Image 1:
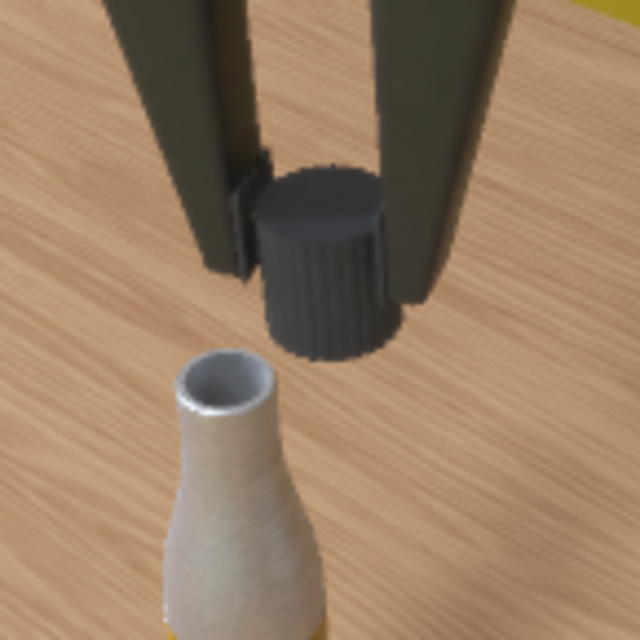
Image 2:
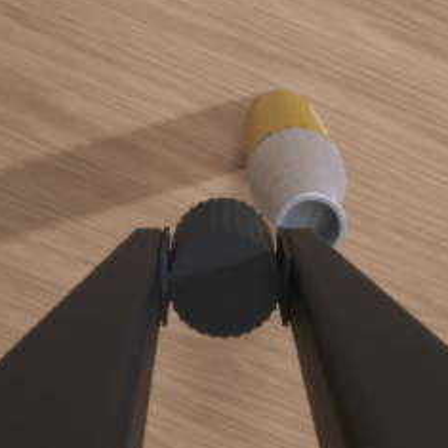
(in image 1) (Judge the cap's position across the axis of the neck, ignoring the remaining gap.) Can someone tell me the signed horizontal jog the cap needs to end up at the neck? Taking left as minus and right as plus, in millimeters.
-16 mm
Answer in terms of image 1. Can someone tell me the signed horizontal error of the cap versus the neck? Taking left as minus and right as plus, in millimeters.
+16 mm
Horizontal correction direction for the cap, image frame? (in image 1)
left
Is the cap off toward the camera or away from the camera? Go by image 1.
toward the camera
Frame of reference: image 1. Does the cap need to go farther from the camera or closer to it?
Farther from the camera, by 9 mm.
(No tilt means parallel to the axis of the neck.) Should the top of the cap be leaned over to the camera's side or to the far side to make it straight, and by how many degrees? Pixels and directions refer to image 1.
To the camera's side, 2 degrees.
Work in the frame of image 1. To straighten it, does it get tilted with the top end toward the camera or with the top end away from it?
Top toward
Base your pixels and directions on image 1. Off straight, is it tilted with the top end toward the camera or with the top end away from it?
Top away
